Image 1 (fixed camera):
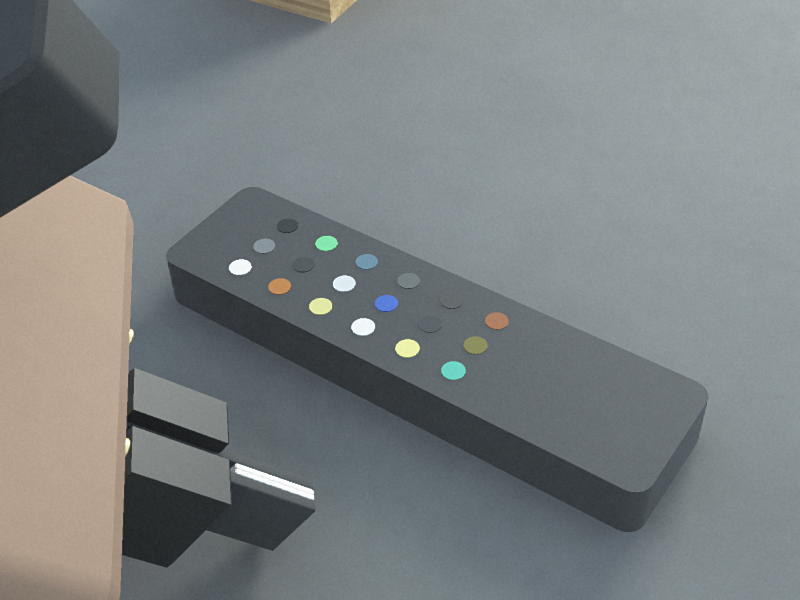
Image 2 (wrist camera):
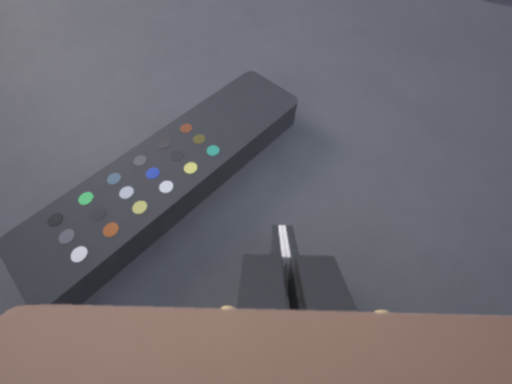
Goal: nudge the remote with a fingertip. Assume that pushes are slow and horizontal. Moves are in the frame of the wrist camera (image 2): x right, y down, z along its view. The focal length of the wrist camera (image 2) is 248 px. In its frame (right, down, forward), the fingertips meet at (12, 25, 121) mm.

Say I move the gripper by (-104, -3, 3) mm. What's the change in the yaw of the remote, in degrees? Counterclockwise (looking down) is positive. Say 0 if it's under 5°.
-19

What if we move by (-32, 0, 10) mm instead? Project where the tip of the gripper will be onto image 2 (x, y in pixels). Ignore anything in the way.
(217, 239)

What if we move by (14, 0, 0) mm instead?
(309, 243)

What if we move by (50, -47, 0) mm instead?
(384, 146)
